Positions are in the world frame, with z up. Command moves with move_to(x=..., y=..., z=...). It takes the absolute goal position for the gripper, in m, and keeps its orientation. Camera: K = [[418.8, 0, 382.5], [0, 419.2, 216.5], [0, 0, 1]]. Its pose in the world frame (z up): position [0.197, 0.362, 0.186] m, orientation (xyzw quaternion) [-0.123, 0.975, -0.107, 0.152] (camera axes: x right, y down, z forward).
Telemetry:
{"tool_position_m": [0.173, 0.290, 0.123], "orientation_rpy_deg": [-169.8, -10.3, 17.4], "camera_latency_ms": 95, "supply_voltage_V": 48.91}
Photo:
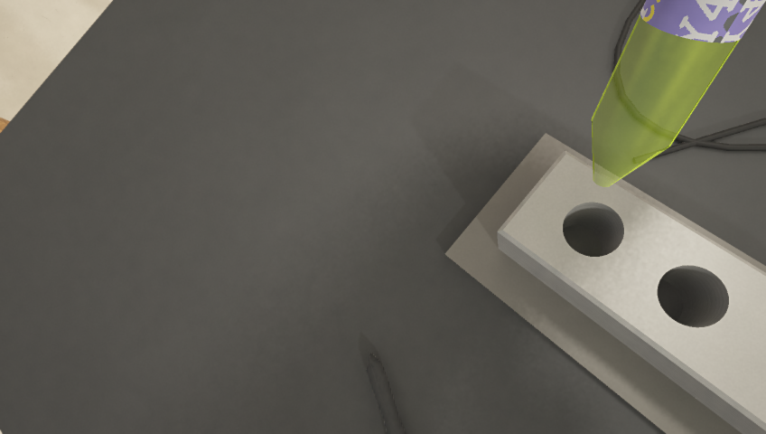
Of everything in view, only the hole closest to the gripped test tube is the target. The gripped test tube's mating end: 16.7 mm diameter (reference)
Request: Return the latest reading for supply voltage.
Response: 48.91 V
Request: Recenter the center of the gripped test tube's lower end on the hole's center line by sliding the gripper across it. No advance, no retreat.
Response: move_to(x=0.168, y=0.292, z=0.123)
